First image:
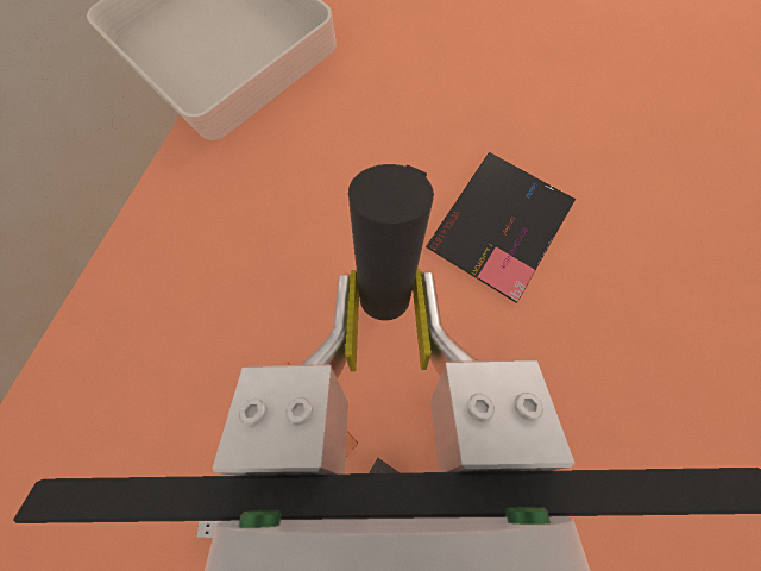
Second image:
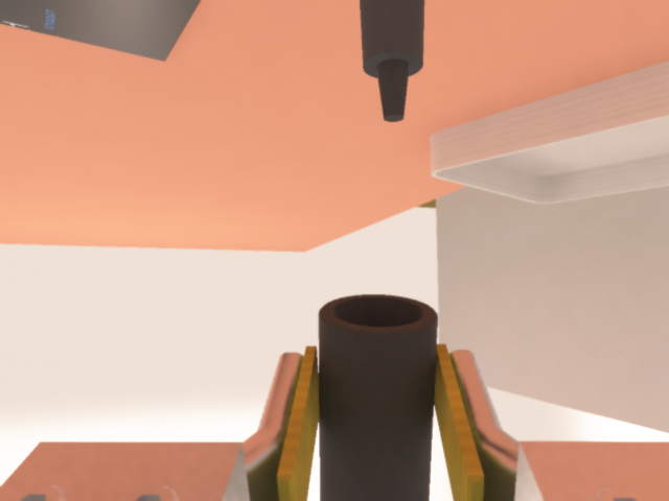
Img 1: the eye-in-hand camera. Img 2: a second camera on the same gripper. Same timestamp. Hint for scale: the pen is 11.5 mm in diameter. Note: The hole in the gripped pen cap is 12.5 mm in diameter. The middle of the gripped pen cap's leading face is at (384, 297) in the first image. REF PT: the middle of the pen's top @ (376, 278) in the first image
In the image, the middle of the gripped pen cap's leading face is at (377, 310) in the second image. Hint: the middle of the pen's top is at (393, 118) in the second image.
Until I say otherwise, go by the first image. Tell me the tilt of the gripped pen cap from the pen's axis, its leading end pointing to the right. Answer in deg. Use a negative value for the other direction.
-1

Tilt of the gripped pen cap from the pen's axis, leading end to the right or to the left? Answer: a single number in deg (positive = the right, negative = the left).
-1

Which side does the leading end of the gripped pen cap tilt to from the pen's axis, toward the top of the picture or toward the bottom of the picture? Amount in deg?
18° down

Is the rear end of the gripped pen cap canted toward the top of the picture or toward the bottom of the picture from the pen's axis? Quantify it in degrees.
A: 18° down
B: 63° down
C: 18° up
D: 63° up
C

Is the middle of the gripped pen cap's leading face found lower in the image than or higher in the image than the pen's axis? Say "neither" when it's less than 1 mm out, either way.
Lower

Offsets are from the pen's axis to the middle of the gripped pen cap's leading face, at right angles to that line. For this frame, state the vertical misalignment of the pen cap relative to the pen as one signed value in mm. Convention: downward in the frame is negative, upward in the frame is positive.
-13.9 mm
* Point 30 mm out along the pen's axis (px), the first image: (374, 258)
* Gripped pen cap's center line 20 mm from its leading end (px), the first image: (386, 262)
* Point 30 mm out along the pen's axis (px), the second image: (396, 295)
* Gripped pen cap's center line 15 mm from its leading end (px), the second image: (375, 410)
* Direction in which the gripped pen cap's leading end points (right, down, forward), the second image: [0.00, -0.98, -0.21]
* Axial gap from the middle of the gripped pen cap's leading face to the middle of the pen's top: 32.3 mm
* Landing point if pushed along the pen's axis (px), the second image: (375, 84)
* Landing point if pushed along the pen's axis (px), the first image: (384, 309)

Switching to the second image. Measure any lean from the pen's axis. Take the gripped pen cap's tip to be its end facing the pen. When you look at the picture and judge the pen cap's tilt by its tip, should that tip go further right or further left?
The tip should go further left.

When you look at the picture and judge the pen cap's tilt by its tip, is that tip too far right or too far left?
The tip is too far right.
